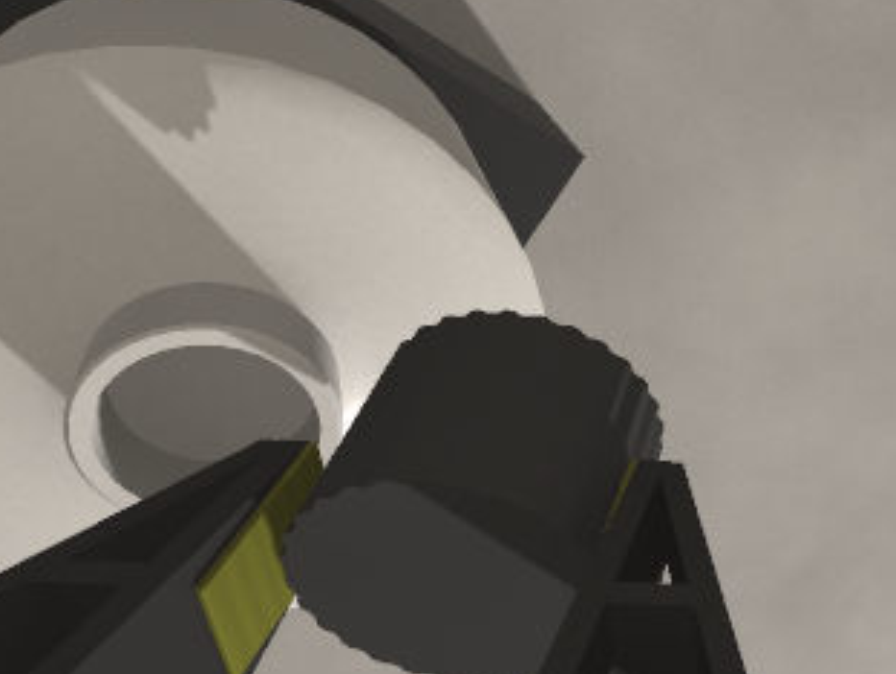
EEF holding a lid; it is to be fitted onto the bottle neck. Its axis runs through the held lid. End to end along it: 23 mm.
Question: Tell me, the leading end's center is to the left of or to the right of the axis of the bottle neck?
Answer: Right
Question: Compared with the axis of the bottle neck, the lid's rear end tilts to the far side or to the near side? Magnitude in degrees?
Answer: 18 degrees to the far side
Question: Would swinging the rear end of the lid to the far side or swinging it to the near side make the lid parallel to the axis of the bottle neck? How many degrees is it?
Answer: 18 degrees to the near side
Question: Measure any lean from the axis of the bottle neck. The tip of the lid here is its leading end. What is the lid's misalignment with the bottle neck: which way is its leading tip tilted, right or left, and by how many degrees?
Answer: Right, 24 degrees
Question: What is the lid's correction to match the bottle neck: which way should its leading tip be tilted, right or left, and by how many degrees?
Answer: Left, 24 degrees
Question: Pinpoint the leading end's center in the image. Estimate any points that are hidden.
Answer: (528, 416)
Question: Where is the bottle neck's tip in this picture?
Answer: (210, 431)
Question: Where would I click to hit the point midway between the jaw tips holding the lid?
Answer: (485, 493)
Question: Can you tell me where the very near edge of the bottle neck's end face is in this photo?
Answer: (190, 330)
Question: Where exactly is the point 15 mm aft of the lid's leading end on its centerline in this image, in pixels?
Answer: (481, 525)
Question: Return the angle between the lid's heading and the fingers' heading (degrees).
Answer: 6
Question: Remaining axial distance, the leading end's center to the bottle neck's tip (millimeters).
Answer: 9.1 mm
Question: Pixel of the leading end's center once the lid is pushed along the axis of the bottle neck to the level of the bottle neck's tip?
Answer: (514, 382)
